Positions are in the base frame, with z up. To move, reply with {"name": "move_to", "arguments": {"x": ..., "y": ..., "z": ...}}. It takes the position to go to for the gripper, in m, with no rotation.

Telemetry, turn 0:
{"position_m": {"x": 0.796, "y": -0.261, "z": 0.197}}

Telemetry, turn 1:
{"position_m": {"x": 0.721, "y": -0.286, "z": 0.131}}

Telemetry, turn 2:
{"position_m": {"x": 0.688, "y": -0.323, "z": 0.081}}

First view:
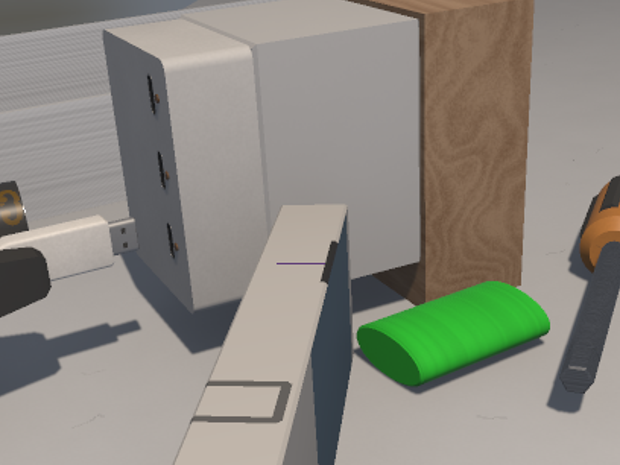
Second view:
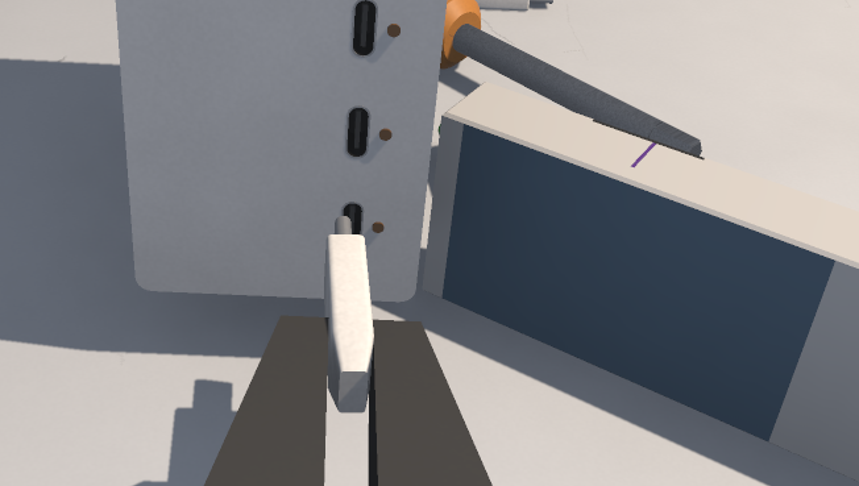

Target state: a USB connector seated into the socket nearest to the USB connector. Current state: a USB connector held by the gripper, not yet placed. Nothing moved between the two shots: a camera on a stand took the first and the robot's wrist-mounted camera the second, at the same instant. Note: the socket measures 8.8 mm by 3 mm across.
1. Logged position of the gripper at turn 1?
{"x": 0.721, "y": -0.286, "z": 0.131}
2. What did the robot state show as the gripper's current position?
{"x": 0.688, "y": -0.323, "z": 0.081}
